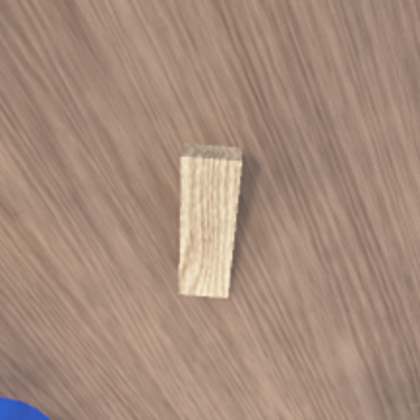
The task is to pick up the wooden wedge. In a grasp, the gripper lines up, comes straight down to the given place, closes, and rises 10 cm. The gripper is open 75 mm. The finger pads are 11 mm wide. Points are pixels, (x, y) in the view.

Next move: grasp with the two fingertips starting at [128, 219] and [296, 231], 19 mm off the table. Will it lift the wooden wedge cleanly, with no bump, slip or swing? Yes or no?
No
